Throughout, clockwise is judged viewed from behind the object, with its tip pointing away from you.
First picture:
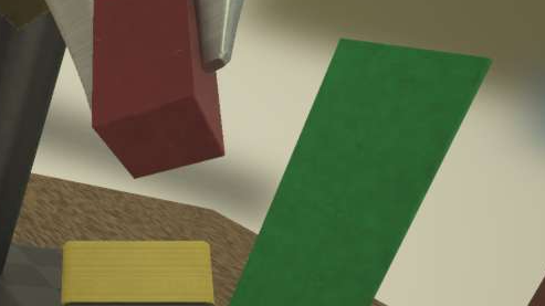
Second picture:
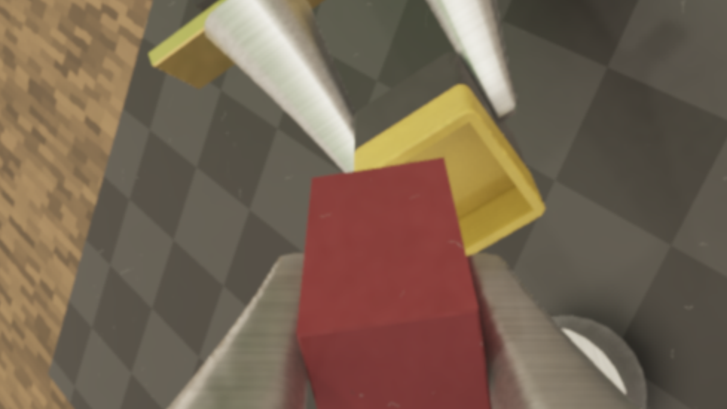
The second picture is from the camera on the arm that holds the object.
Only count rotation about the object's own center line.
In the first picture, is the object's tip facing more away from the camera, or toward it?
Toward
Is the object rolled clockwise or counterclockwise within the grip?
Counterclockwise
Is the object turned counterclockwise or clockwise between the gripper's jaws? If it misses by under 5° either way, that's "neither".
Counterclockwise
